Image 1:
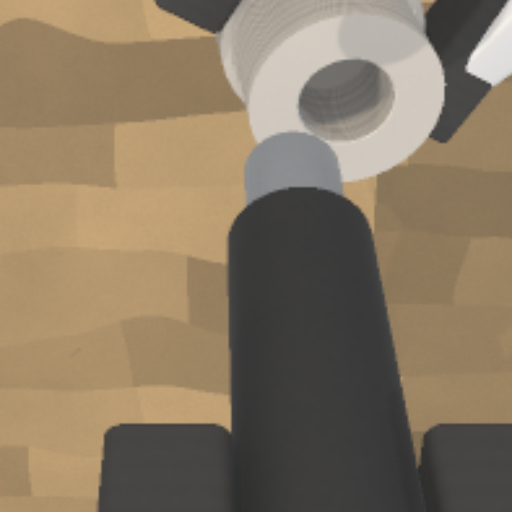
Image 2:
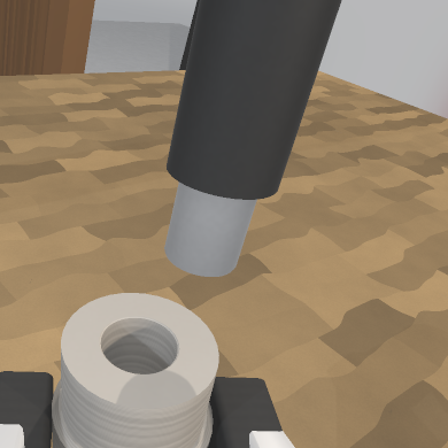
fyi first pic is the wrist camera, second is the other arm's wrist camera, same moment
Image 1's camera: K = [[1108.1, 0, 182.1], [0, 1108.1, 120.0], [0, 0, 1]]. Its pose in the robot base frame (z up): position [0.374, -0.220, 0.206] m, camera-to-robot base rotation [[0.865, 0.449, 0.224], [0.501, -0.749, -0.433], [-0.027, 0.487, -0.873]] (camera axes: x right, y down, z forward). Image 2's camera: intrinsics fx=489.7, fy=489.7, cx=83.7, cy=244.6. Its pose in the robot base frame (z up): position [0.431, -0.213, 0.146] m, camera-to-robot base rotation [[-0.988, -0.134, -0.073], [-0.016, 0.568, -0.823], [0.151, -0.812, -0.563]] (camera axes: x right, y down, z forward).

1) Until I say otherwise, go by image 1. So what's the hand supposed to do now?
Tilt the grasped part's rear end 6° right, pivoting on its tip. Shift the grasped part 0.8 cm right and 0.3 cm farther from the camera. Then push it straight in.
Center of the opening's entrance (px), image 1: [347, 102]
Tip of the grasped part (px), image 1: [291, 168]
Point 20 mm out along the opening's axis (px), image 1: [390, 213]
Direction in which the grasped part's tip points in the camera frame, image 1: [0.02, -0.56, 0.83]
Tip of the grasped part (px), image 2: [199, 257]
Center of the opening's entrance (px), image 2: [139, 343]
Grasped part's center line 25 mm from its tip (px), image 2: [251, 61]
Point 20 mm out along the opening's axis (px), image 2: [153, 222]
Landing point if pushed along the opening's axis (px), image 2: [186, 325]
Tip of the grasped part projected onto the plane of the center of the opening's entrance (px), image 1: [272, 104]
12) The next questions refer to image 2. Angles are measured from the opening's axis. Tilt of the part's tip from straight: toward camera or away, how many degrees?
Toward, 4°
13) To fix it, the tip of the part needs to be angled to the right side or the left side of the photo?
It needs to be angled to the right side.
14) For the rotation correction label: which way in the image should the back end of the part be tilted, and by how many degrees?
Left, 4°
